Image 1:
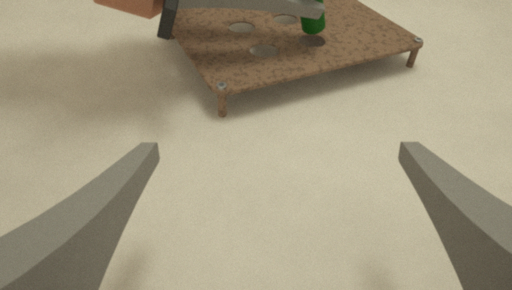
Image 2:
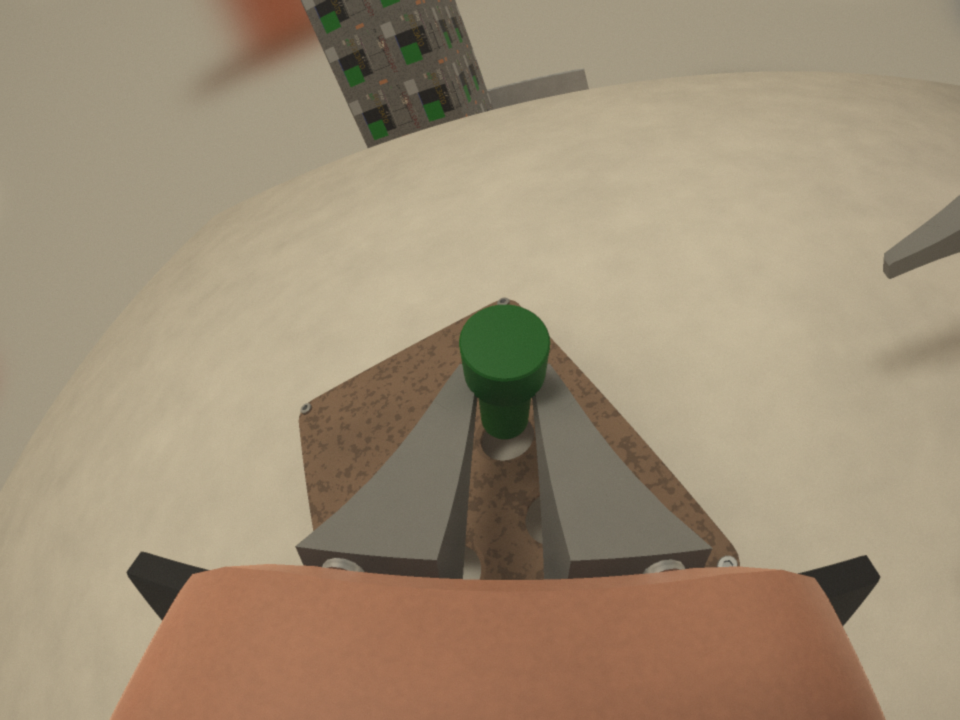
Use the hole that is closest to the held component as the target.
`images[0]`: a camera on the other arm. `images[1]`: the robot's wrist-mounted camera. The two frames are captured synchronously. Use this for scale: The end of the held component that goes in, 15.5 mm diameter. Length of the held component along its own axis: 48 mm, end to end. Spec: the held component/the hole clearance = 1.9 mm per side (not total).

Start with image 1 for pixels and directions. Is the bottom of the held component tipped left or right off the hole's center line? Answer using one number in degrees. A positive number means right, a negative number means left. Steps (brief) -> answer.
Bottom at [313, 27]
10 mm back along its center line: [312, 15]
If it were straight, that would be at [316, 13]
The difference has a component of 3.3 px left
At about 1.58 px/mm, that's 3.3 / 1.58 = 2.1 mm
Its rear end leans asin(2.1 / 10) = 12° that way, so its bottom points right
Final answer: 12
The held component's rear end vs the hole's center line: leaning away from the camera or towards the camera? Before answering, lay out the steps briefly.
Bottom at [313, 27]
10 mm back along its center line: [312, 15]
If it were straight, that would be at [316, 13]
The difference has a component of 1.9 px towards the camera
At about 0.64 px/mm, that's 1.9 / 0.64 = 3.0 mm
Its rear end leans asin(3.0 / 10) = 17° that way, so its bottom points away from the camera
Final answer: towards
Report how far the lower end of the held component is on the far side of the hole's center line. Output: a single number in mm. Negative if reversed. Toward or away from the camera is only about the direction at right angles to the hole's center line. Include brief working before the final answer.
Image 1: bottom at [313, 27], hole at [311, 38]
Image 2: bottom at [504, 418], hole at [506, 434]
Let g be the gap along the axis, d the offset away from image 1's camera, and s the offset to the right in image 1
s ≈ 0.3 mm
In image 1 it looks 7.0 mm out along the axis: 0.9 g + 0.44 d = 7.0
In image 2 it looks 1.8 mm across the axis (right is positive): -0.86 d + 0.51 s = 1.8
Solving: g = 8.7 mm, d = -1.9 mm
Final answer: -1.9
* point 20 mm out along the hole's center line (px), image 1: [316, 10]
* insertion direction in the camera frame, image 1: [-0.04, 0.75, 0.66]
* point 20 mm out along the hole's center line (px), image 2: [489, 398]
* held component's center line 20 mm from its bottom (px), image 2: [504, 392]
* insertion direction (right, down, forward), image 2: [0.30, 0.69, 0.66]
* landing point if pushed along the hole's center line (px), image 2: [511, 433]
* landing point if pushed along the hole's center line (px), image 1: [312, 40]
